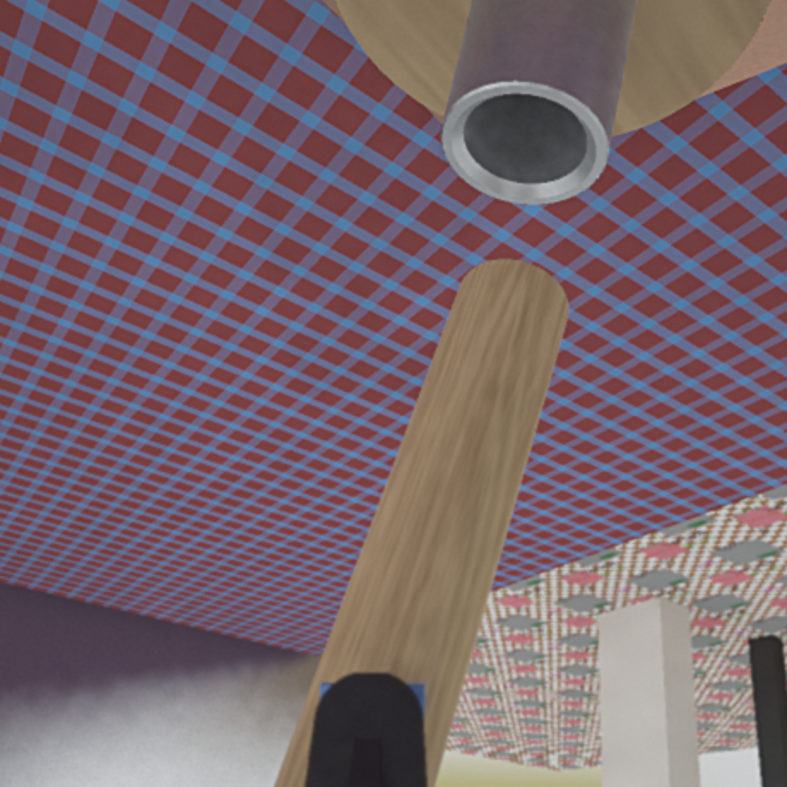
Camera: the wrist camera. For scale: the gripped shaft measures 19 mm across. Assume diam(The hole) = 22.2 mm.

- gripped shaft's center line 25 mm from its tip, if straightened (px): [484, 440]
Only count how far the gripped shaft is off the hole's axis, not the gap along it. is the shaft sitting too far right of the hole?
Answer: yes
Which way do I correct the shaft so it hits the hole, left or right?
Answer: left
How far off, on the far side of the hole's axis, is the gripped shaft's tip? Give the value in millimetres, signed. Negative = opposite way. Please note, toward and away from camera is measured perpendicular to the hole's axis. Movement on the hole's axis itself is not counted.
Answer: -0.2
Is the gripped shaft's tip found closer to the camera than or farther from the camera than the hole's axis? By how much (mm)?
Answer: 0.2 mm closer
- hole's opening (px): [522, 150]
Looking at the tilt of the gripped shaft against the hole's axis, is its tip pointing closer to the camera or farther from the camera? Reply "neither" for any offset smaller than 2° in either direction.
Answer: farther
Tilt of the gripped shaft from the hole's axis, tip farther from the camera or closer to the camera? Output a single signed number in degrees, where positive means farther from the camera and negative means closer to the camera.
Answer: 14
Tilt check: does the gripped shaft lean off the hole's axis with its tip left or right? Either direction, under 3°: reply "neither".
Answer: right
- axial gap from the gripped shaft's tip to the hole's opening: 30.4 mm
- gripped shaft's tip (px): [512, 304]
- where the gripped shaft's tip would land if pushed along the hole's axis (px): [544, 153]
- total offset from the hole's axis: 3.9 mm
